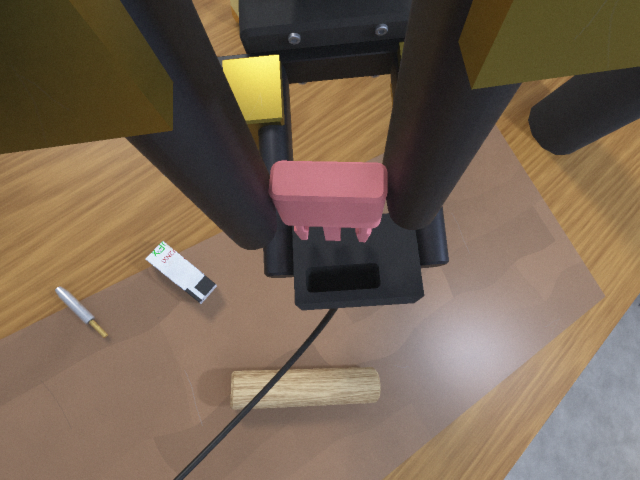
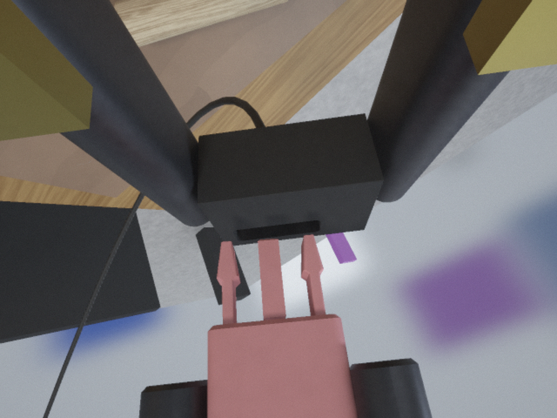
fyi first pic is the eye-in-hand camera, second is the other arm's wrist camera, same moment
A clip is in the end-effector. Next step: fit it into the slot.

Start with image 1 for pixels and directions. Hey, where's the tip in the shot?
(333, 230)
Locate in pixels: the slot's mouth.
(342, 277)
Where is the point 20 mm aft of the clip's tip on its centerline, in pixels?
(331, 208)
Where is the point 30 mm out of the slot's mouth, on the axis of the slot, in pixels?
(341, 257)
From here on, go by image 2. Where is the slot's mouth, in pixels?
(277, 231)
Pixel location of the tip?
(268, 243)
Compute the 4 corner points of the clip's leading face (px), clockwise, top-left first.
(221, 242), (314, 234), (310, 245), (224, 252)
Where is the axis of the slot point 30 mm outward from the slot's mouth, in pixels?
(288, 337)
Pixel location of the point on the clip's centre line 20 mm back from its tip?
(275, 329)
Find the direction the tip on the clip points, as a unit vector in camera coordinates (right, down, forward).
[-0.10, -0.89, 0.45]
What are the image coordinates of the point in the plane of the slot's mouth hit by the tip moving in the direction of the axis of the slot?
(265, 210)
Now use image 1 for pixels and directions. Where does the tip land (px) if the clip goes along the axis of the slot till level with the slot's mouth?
(334, 238)
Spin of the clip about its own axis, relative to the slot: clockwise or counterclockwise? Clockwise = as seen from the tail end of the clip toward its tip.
Clockwise
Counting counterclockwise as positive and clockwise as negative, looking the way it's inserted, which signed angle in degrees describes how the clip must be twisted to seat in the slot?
7°
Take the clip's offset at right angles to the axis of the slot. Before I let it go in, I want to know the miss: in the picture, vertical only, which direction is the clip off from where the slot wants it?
Up
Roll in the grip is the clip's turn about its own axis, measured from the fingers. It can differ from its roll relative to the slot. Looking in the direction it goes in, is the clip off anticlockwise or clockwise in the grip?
clockwise
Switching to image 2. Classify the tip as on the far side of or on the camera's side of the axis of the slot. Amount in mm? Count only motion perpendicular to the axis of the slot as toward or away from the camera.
Camera's side, 15 mm
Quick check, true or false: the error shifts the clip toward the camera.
True
